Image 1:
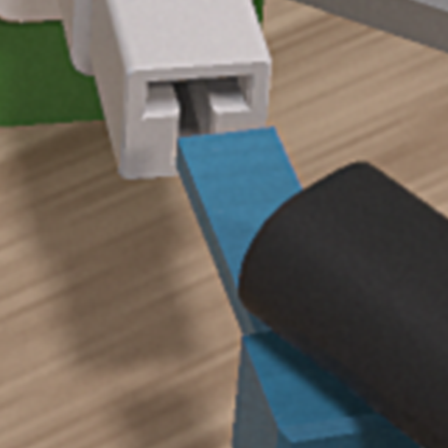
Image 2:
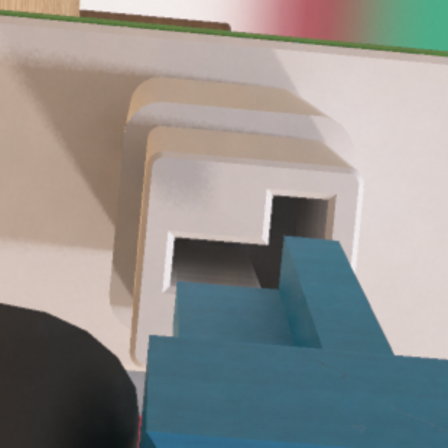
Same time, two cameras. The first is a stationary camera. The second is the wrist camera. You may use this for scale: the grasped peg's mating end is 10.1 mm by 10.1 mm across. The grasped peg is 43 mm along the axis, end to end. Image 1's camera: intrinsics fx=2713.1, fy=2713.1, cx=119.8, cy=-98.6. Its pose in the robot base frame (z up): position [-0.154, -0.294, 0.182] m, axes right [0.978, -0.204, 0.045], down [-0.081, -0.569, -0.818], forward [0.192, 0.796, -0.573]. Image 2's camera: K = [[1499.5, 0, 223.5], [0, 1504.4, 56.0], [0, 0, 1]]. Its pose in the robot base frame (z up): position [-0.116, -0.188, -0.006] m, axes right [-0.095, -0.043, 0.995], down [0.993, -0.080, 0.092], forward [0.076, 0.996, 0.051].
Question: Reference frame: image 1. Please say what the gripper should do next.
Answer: Tilt the grasped peg's tail end 4° to the left, pivoting on its tip. Shift the grasped peg 1.2 mm to the left. Then guide it straight in.
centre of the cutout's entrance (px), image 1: (195, 120)
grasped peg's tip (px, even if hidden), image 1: (221, 167)
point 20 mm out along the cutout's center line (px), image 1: (234, 251)
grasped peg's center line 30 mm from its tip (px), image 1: (308, 376)
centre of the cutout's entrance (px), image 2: (247, 269)
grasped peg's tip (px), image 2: (252, 308)
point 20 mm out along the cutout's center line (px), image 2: (269, 333)
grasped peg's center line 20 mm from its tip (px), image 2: (275, 418)
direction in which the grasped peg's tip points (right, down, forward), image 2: [-0.04, -0.12, 0.99]
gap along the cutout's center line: 7.6 mm
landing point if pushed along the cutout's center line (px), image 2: (245, 286)
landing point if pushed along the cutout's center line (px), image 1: (207, 120)
